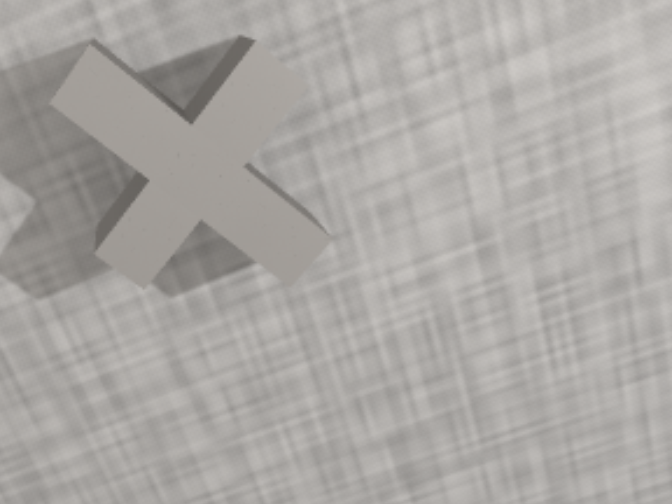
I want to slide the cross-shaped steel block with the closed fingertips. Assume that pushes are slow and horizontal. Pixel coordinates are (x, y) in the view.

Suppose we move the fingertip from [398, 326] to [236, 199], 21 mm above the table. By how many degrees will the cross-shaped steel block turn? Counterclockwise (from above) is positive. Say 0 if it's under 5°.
0
